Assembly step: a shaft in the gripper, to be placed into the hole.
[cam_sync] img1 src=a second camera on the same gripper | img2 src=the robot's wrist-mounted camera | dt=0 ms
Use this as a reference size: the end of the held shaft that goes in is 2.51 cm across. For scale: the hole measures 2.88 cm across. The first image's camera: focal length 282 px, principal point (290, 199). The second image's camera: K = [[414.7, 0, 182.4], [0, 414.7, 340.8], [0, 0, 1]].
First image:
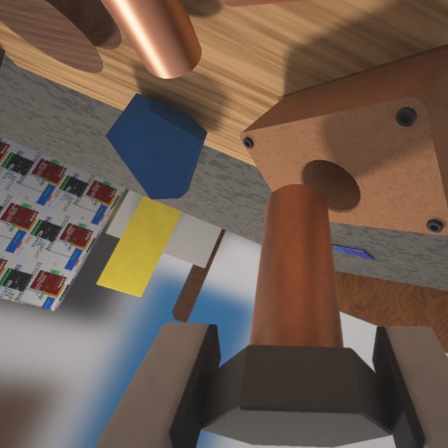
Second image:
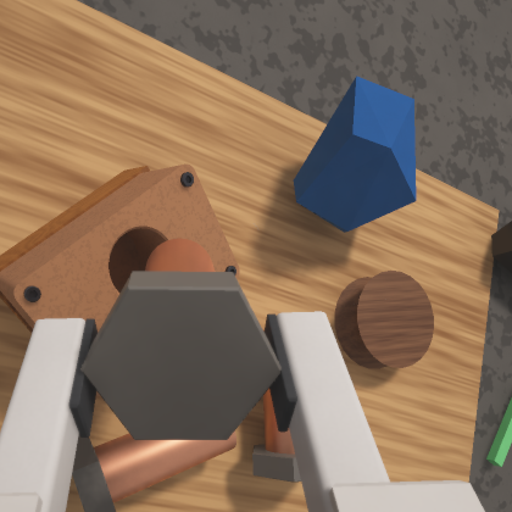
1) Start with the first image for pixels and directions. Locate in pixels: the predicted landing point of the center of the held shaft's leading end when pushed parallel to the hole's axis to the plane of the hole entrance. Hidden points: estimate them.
(318, 180)
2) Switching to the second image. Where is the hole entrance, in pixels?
(143, 265)
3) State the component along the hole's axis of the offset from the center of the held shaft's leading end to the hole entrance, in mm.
18.1 mm
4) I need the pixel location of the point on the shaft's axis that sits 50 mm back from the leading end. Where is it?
(181, 328)
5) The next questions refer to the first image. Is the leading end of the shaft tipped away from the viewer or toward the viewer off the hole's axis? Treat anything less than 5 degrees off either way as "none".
away
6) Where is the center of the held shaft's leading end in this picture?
(296, 207)
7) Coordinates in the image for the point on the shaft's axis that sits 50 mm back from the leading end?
(296, 331)
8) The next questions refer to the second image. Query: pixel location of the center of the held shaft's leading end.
(179, 272)
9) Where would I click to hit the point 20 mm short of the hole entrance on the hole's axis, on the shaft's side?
(169, 270)
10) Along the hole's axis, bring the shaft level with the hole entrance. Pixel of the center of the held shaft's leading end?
(155, 268)
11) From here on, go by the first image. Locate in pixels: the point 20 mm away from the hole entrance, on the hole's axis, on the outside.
(305, 218)
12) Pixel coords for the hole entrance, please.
(329, 187)
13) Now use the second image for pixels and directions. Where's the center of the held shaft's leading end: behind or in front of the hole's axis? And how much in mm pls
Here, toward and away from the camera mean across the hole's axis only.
behind, 5.6 mm
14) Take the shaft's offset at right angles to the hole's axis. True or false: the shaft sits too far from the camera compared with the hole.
True
